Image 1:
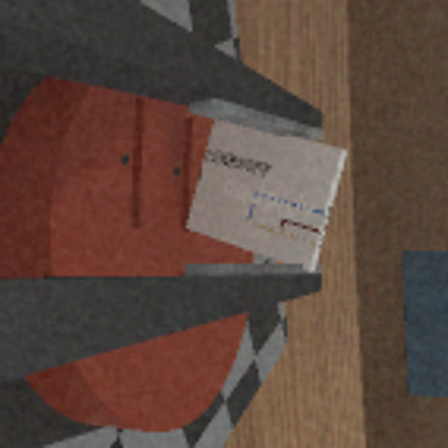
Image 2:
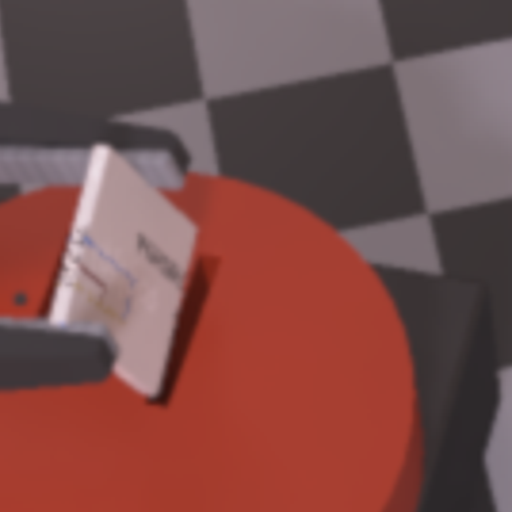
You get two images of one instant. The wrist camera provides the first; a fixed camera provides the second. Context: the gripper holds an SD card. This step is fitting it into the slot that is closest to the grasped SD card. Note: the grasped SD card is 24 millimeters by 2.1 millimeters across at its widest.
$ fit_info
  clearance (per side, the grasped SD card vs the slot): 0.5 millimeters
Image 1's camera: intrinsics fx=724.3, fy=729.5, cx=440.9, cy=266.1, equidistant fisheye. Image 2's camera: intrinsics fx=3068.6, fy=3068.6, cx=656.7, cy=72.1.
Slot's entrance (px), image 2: x=184, y=328
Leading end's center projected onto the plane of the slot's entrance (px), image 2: x=175, y=328
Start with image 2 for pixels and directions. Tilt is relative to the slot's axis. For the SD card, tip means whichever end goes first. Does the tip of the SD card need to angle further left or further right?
Further left
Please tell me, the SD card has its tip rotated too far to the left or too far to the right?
Too far to the right.
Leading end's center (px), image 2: x=170, y=310
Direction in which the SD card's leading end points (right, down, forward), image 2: [0.22, 0.38, 0.90]
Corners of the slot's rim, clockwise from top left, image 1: x=185, y=115, x=192, y=117, x=189, y=232, x=182, y=231
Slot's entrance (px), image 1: x=187, y=173
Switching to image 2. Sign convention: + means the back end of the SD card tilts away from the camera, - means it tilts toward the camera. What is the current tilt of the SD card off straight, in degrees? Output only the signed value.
-10
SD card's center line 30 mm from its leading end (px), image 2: x=85, y=238
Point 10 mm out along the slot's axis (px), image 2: x=173, y=288
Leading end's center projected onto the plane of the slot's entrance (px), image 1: x=184, y=174
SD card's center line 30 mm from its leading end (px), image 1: x=319, y=208
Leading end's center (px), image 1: x=202, y=173
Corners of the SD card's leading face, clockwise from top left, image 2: x=183, y=227, x=197, y=228, x=157, y=395, x=143, y=394
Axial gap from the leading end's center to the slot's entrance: 5 mm
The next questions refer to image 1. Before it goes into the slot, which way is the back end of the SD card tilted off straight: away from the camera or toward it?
The back end is tilted 11° toward the camera.
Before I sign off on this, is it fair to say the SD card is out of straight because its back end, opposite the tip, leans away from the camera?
No
